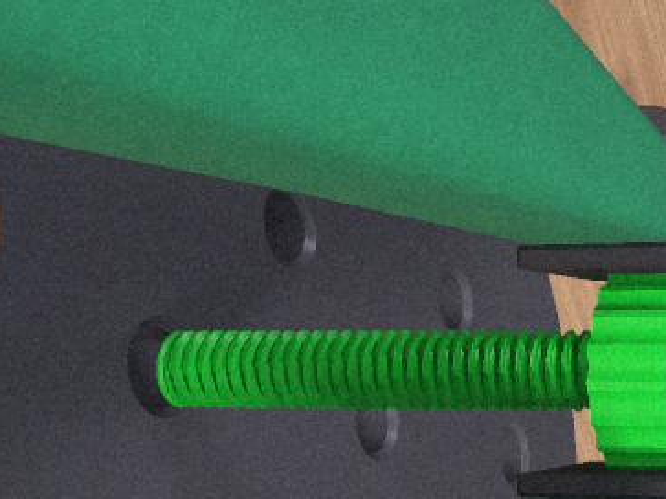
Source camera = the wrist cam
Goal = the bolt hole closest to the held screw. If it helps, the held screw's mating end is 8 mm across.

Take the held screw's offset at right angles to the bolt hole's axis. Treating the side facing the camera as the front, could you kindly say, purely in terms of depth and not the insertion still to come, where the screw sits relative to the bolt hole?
In front of it
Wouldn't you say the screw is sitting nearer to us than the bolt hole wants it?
Yes
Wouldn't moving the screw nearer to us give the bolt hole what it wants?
No
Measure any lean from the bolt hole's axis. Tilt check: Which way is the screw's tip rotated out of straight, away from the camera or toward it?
The tip is rotated 4° toward the camera.
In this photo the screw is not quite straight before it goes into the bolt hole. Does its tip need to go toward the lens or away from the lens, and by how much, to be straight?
Away from the lens, 4°
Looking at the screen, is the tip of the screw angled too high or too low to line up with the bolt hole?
Too high
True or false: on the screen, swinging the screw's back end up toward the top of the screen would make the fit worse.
False
